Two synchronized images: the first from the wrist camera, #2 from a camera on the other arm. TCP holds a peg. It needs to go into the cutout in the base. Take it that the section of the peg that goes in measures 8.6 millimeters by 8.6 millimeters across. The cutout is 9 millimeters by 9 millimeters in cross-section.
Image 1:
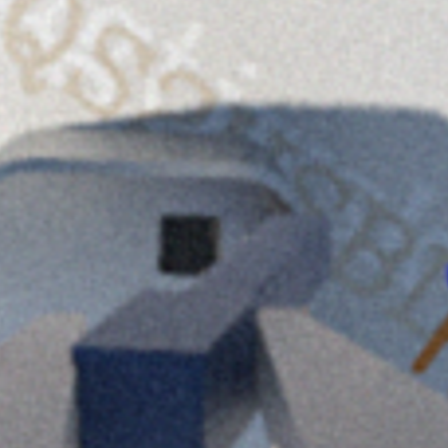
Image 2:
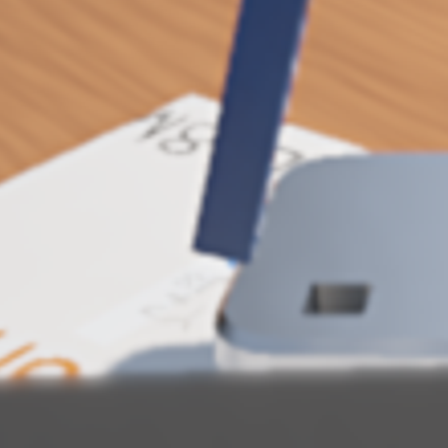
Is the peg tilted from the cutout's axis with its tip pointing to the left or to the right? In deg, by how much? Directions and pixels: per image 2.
Left, 15.8°

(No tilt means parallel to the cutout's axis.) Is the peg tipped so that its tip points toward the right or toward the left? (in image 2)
Its tip points toward the left.

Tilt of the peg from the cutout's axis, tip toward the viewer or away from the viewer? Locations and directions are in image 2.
Away

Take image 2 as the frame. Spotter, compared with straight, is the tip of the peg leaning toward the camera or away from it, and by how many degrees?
Away from the camera, 3.8°
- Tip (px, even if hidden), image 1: (300, 245)
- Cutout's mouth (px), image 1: (190, 245)
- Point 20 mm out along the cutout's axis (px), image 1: (195, 276)
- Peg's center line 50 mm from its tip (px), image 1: (215, 334)
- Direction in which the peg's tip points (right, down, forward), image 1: [0.26, -0.19, 0.95]
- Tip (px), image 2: (224, 245)
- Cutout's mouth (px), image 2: (337, 298)
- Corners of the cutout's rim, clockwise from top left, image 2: (311, 282), (373, 282), (364, 316), (299, 315)
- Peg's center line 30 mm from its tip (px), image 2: (265, 51)
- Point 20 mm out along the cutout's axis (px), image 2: (326, 170)
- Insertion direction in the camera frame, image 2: [0.05, 0.93, 0.37]
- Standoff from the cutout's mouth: 9.6 mm
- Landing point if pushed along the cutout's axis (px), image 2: (231, 306)
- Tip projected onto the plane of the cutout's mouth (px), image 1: (293, 232)

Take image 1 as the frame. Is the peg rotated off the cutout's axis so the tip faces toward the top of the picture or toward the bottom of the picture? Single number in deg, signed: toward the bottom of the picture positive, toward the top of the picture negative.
0.3

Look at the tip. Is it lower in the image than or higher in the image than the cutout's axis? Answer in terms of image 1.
Higher

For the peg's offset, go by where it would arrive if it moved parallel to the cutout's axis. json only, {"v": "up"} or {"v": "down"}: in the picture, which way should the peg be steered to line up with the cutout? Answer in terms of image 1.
{"v": "down"}
